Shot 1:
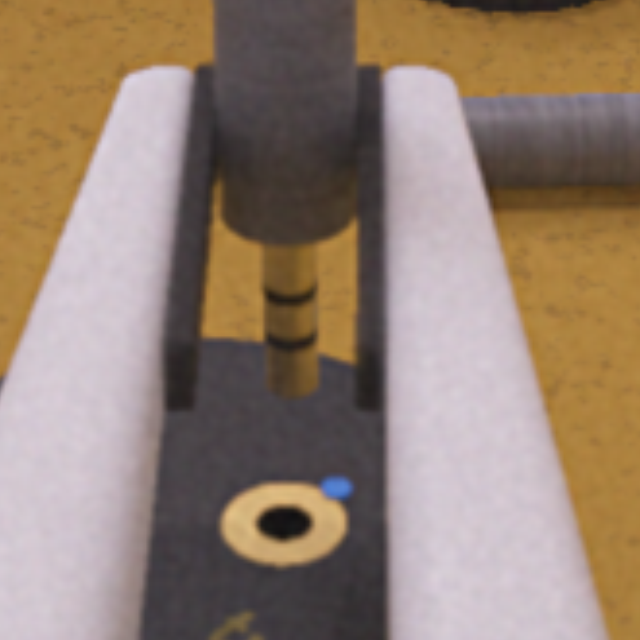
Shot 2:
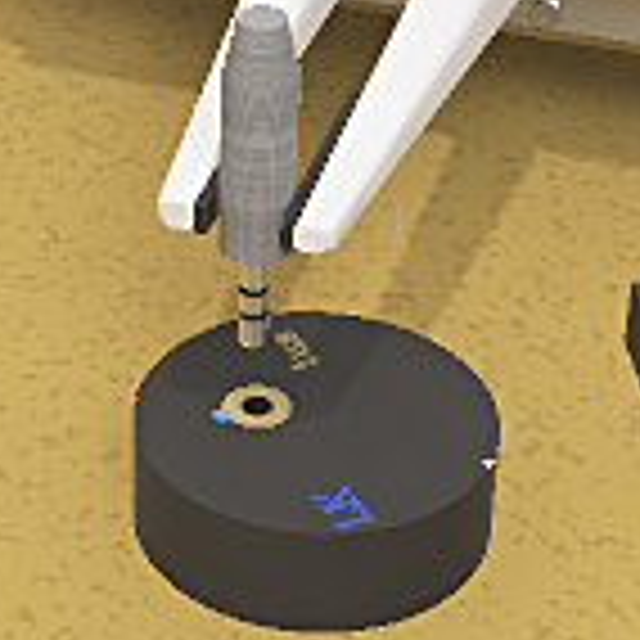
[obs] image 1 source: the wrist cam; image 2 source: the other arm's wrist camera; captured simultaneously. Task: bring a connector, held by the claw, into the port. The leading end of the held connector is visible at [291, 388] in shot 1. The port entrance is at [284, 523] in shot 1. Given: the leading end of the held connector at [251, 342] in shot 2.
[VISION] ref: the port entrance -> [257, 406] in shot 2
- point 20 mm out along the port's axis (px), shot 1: [279, 276]
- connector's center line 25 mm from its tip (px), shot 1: [285, 56]
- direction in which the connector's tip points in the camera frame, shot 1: [0.00, 0.88, 0.47]
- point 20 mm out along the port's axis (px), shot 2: [261, 270]
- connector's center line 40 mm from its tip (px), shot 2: [261, 49]
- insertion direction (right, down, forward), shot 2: [0.01, 0.83, 0.56]
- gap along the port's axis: 10.3 mm
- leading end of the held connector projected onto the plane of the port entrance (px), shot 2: [249, 411]
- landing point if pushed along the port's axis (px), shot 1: [293, 512]

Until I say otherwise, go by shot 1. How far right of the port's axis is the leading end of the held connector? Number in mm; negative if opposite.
0.6

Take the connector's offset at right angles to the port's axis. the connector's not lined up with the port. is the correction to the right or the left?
to the left

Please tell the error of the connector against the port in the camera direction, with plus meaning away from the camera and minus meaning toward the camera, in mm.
+1.2 mm

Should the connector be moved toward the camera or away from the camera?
toward the camera
